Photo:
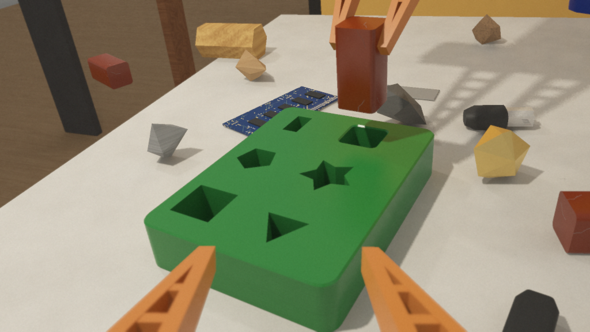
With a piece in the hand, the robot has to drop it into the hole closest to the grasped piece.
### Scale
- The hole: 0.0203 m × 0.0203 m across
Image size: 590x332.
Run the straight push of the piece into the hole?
Yes. It's lined up and straight, so guide it straight in.
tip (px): (362, 103)
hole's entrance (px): (363, 135)
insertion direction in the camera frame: [0.08, 0.86, 0.50]
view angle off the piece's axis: 66°
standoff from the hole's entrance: 18 mm
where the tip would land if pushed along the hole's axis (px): (362, 135)
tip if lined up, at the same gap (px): (363, 103)
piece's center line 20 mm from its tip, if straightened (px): (362, 65)
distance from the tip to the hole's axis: 0 mm
